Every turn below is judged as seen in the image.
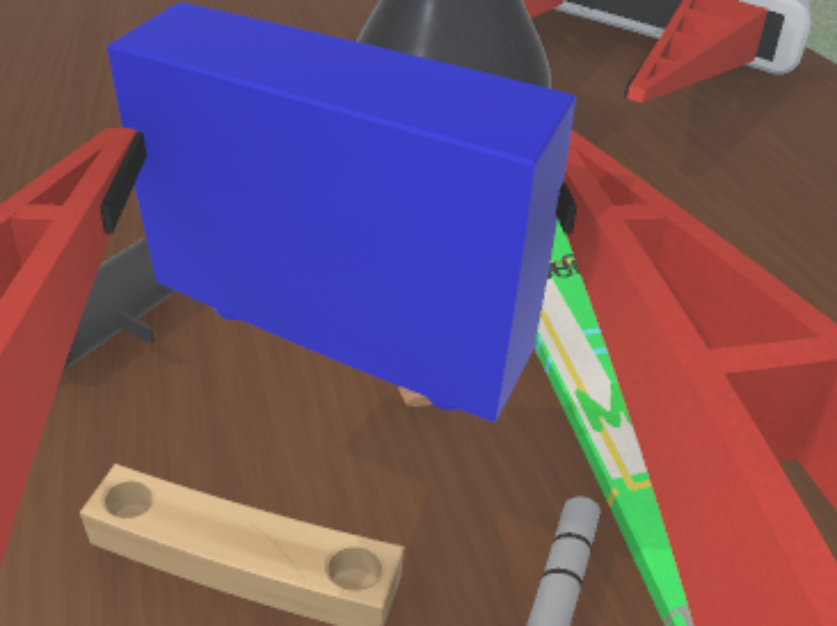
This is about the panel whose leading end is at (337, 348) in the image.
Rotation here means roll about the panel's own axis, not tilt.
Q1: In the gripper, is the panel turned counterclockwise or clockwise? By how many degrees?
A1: 30° clockwise

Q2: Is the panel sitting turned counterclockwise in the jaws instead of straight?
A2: no
